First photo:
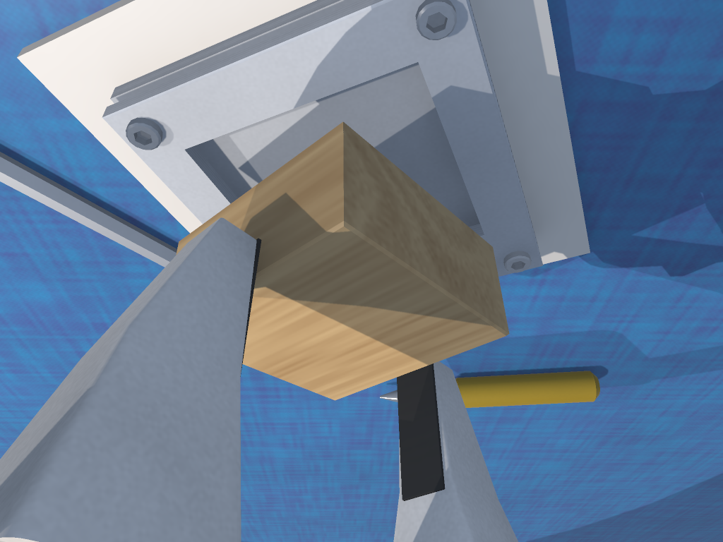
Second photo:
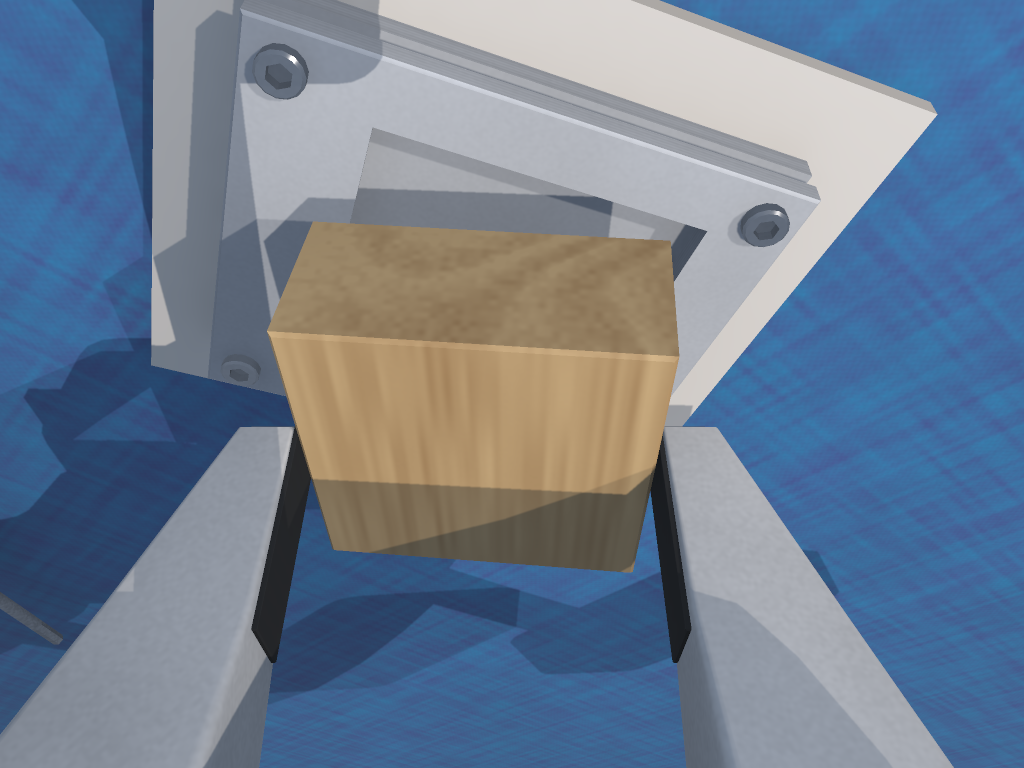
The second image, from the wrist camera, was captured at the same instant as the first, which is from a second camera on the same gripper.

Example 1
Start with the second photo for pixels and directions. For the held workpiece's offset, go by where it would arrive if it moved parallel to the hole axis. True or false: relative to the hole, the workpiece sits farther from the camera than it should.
False
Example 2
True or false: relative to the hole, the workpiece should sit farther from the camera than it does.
True
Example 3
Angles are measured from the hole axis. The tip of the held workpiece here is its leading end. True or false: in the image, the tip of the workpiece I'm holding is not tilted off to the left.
True
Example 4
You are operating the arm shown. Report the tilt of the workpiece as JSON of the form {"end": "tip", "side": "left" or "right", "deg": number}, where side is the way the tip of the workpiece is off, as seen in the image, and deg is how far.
{"end": "tip", "side": "right", "deg": 3}
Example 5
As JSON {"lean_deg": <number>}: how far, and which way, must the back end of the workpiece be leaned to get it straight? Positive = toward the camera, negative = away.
{"lean_deg": -2}
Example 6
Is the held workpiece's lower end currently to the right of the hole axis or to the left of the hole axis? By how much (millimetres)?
0 mm
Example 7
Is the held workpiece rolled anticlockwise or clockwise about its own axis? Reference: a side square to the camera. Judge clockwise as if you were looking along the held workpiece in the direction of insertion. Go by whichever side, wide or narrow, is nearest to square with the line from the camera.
Anticlockwise
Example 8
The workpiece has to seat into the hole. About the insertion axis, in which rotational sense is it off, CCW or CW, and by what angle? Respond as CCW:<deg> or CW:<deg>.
CCW:19
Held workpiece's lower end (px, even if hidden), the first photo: (338, 242)
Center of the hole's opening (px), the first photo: (346, 195)
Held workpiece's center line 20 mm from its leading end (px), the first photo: (338, 330)
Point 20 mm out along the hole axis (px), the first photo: (346, 269)
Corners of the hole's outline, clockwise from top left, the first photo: (184, 149), (418, 62), (484, 234), (299, 284)
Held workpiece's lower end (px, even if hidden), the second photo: (492, 355)
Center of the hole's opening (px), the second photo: (493, 304)
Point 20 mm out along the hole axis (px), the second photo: (486, 403)
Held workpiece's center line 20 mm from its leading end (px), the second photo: (476, 466)
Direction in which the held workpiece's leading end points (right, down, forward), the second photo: [0.09, -0.73, 0.68]
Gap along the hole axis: 12 mm
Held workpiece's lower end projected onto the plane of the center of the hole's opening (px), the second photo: (496, 296)
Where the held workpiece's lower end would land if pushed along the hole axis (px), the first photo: (339, 198)
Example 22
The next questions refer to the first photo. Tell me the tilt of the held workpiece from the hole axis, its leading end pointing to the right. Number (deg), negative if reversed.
-1
